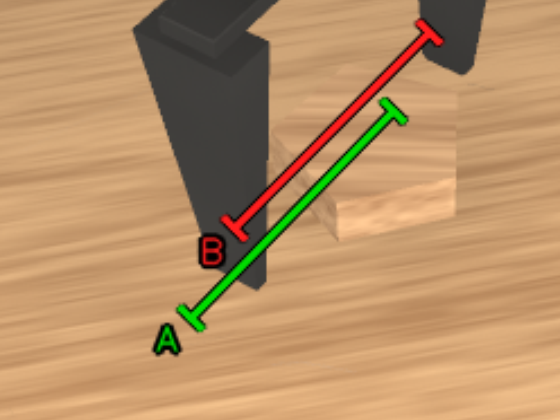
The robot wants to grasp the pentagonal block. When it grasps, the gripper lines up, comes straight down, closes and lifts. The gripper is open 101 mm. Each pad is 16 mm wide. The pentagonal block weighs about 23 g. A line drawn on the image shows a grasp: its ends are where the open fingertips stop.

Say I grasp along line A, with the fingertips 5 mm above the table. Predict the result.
A finger hits the pentagonal block on the way in.
